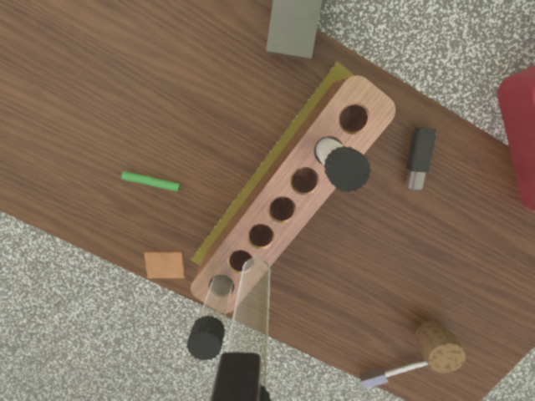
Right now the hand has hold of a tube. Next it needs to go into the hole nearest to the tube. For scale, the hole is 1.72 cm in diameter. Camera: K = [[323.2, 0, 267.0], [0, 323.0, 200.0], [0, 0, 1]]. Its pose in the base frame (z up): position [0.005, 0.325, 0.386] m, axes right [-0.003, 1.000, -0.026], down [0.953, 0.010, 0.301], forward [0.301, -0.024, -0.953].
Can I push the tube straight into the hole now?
Yes. It's lined up and straight, so guide it straight in.
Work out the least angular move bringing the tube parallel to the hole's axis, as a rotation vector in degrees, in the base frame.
[0, 0, 0]
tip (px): (257, 258)
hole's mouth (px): (260, 236)
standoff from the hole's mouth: 33 mm
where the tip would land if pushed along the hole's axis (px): (260, 236)
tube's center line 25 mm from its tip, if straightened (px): (255, 280)
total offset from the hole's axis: 0 mm
